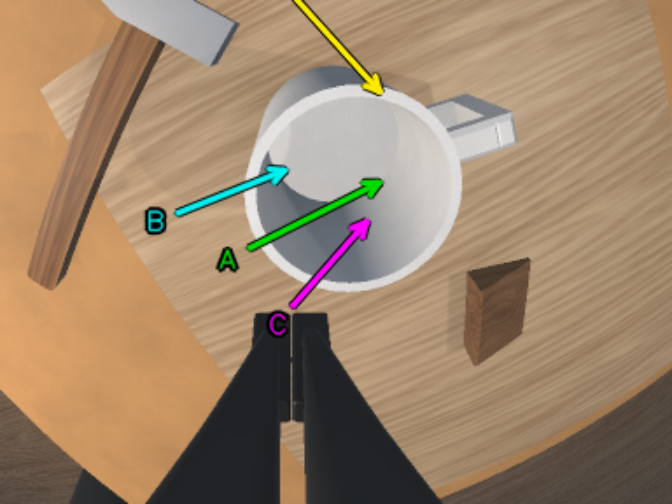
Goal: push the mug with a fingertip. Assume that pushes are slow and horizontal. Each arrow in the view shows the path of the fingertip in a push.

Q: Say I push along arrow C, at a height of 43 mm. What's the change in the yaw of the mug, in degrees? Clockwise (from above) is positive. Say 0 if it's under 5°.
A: -11
